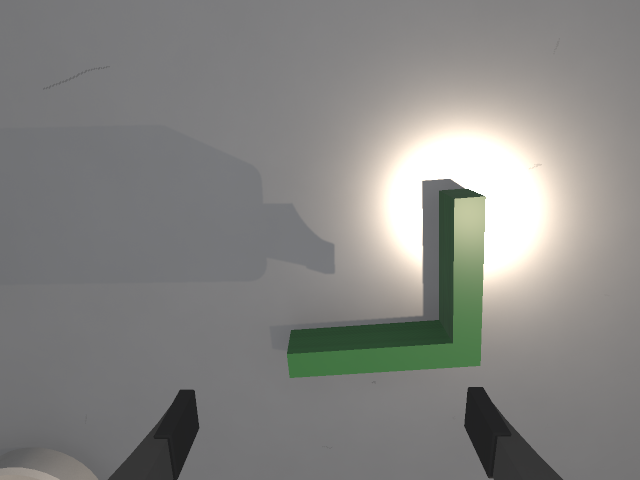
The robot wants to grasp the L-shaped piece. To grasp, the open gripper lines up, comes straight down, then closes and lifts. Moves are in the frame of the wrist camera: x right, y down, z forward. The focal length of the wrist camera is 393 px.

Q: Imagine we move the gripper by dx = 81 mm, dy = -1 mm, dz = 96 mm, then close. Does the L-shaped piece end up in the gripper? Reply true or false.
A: false
